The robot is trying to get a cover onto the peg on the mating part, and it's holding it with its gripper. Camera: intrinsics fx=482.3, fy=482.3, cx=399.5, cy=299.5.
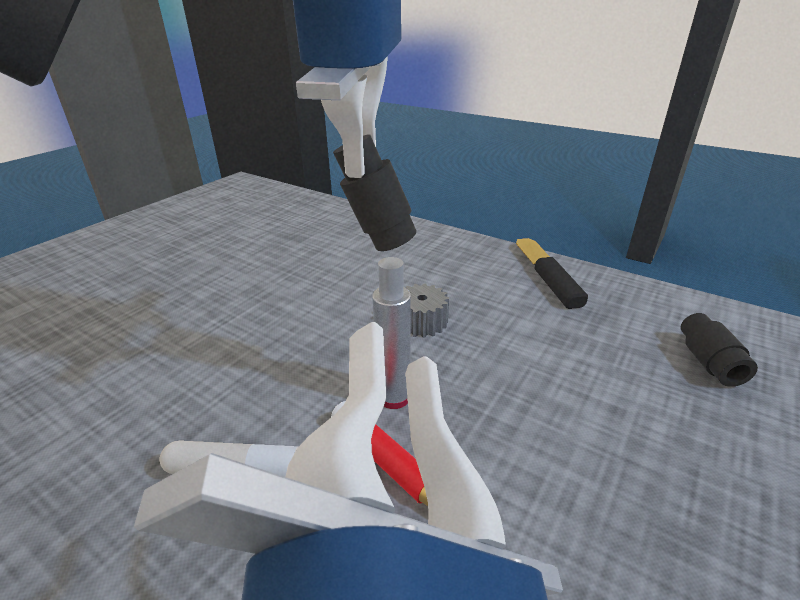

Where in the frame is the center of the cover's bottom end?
(396, 239)
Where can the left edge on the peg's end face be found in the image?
(378, 263)
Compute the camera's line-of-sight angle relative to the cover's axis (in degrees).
71°
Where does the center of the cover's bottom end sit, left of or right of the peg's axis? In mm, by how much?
right, 3.2 mm
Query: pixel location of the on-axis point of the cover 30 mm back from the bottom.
(372, 188)
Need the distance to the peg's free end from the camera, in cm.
26.3 cm
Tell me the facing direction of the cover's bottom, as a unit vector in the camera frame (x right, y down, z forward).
[0.40, 0.81, 0.44]
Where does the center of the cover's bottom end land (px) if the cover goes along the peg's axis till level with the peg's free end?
(396, 260)
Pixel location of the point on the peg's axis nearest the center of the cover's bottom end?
(390, 242)
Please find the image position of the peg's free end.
(390, 263)
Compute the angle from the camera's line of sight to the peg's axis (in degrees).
61°
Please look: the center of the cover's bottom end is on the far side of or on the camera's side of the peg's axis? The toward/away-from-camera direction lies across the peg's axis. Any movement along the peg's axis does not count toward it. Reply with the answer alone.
far side
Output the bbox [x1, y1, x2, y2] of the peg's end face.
[378, 257, 403, 269]
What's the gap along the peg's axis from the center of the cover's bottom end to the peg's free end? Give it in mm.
12.5 mm
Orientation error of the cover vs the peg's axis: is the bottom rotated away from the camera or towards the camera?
towards
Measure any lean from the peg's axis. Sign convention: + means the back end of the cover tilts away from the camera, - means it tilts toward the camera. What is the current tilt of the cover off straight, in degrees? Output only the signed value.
+6
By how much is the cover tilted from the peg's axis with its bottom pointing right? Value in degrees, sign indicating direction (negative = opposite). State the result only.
23
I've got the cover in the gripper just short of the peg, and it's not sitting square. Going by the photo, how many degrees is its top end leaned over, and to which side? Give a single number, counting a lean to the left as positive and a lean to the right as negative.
23°
